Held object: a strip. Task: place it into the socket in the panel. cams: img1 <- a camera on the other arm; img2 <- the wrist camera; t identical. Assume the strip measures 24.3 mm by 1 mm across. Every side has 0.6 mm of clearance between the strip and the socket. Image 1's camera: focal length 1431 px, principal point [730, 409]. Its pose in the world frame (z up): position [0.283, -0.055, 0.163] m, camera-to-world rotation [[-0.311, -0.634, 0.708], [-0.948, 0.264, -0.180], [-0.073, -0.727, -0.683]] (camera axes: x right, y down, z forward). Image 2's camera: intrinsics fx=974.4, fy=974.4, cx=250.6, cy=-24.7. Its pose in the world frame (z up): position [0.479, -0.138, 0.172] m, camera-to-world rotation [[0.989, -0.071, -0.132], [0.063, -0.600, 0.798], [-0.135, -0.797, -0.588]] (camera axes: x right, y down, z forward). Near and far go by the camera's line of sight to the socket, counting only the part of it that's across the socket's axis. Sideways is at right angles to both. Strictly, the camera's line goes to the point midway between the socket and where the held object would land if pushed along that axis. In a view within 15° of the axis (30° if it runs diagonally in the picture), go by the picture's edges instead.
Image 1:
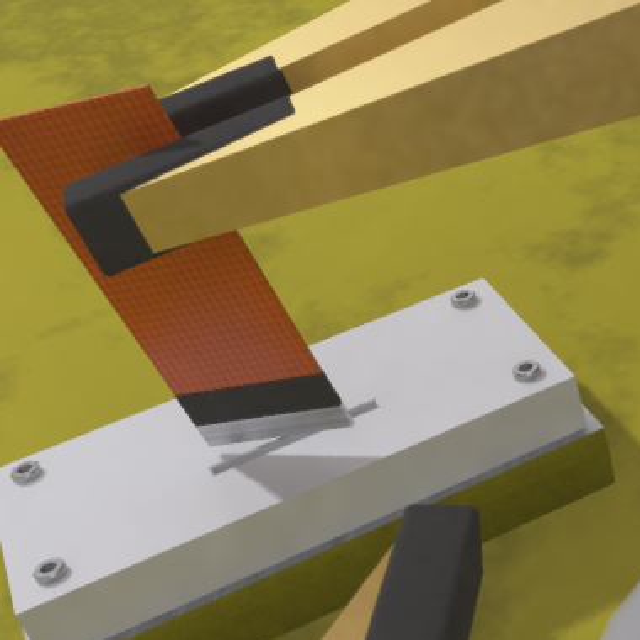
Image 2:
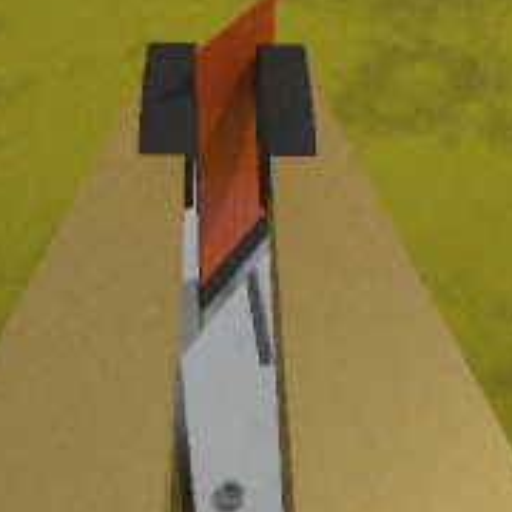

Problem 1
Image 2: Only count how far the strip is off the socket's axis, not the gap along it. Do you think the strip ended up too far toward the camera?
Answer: No
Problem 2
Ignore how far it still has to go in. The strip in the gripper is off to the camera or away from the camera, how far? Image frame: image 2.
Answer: Away from the camera, 1.6 mm.
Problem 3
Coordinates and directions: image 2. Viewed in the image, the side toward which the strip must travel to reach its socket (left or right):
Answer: Right
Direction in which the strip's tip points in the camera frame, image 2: [0.00, 0.90, 0.44]
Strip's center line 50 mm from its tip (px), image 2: [236, 48]
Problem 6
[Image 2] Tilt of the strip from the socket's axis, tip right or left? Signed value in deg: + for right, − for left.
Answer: 0
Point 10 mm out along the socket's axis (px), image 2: [256, 267]
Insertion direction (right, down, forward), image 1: [0.15, 0.80, 0.58]
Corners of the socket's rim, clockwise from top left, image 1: [210, 467], [374, 399], [378, 406], [213, 474]
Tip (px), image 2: [237, 284]
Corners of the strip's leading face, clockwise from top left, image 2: [267, 244], [271, 246], [203, 329], [199, 326]
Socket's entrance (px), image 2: [255, 302]
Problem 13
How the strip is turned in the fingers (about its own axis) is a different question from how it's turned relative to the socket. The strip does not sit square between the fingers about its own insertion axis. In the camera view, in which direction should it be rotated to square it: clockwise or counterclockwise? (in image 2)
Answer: Counterclockwise
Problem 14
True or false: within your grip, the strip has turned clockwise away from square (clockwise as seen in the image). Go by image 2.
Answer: True
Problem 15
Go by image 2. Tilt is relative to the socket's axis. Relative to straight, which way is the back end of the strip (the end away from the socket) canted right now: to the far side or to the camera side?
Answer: Far side
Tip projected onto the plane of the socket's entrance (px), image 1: [288, 451]
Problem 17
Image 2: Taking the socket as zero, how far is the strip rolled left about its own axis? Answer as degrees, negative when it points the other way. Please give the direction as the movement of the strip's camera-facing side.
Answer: 39
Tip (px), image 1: [281, 434]
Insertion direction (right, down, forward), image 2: [-0.01, 0.82, 0.58]
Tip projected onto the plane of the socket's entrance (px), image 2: [237, 295]
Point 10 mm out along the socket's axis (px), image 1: [273, 381]
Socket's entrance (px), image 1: [296, 436]
